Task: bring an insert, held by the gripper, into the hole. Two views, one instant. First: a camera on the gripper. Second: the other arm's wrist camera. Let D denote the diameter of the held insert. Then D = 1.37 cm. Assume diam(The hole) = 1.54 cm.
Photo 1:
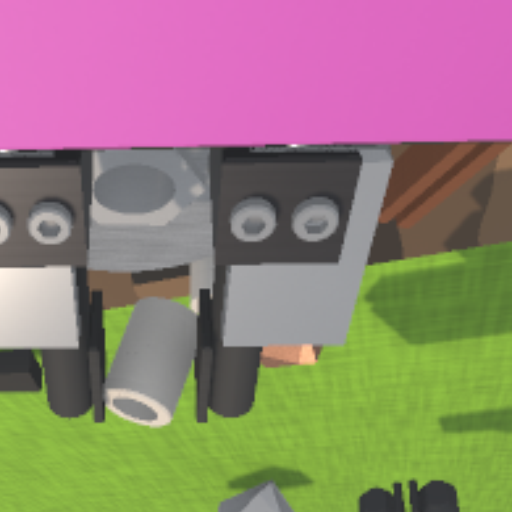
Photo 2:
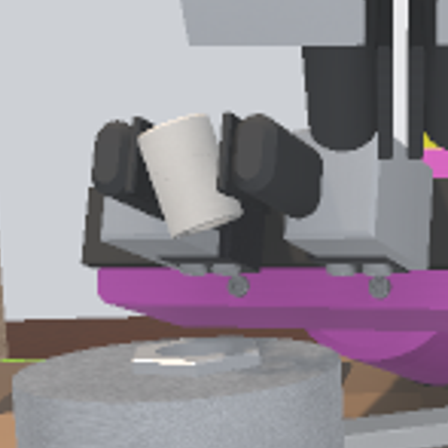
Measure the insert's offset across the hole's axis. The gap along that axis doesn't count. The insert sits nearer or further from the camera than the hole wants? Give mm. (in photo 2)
Nearer, 7.6 mm.

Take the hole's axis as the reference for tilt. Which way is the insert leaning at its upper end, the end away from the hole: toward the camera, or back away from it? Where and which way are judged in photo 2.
Back away from it

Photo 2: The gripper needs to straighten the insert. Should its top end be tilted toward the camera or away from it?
toward

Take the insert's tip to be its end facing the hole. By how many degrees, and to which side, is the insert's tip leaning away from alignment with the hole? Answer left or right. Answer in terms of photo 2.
16 degrees, right

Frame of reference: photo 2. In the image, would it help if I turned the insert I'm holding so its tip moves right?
No
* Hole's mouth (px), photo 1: [133, 190]
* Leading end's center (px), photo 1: [169, 318]
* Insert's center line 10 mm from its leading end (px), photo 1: [151, 365]
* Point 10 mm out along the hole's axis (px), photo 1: [133, 238]
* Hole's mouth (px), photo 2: [196, 348]
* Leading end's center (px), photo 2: [207, 226]
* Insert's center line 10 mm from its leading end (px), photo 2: [189, 173]
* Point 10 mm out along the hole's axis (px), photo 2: [193, 296]
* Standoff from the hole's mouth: 23.7 mm
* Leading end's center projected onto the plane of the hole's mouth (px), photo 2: [215, 354]
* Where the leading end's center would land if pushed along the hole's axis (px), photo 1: [169, 205]
